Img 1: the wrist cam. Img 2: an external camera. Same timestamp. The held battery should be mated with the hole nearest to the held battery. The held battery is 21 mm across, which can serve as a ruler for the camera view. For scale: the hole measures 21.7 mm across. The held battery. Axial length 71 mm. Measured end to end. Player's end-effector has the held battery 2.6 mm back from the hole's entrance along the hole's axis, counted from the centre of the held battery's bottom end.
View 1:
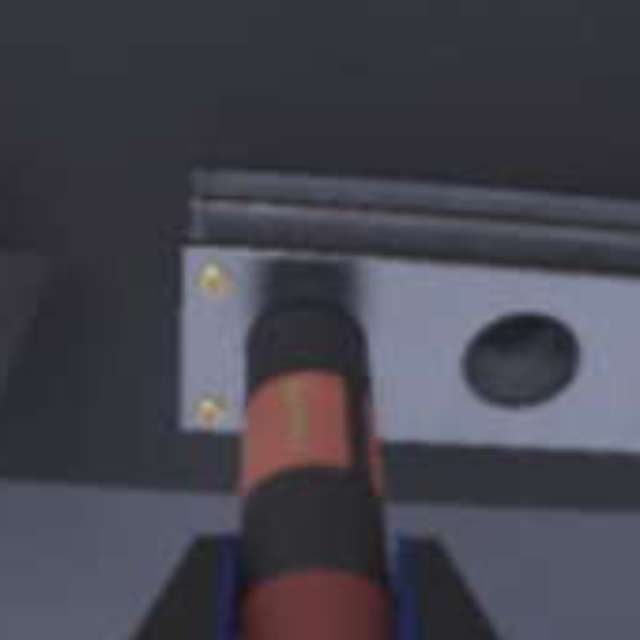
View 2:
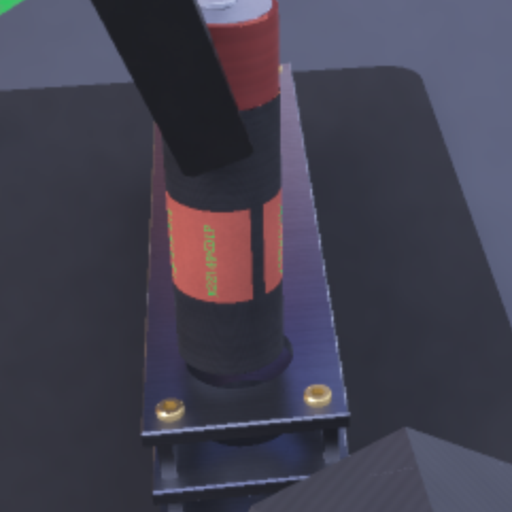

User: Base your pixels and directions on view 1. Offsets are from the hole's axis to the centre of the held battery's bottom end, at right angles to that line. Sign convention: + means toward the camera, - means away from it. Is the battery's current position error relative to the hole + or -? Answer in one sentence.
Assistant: The error is +.

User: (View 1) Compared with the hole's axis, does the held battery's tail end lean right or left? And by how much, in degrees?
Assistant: Right, 1°

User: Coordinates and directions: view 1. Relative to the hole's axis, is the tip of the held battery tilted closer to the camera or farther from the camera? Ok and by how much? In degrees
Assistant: Closer, 3°
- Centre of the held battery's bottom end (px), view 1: [306, 352]
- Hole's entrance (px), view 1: [306, 349]
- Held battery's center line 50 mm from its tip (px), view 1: [315, 588]
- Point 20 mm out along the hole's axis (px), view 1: [307, 426]
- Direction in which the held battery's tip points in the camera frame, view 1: [-0.01, -0.67, 0.75]
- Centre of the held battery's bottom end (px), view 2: [231, 345]
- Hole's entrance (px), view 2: [239, 354]
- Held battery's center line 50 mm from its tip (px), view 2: [220, 113]
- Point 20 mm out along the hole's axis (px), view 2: [230, 272]
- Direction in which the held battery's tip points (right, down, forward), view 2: [-0.05, 0.81, 0.58]
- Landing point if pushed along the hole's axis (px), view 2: [232, 355]
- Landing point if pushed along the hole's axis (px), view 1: [306, 343]
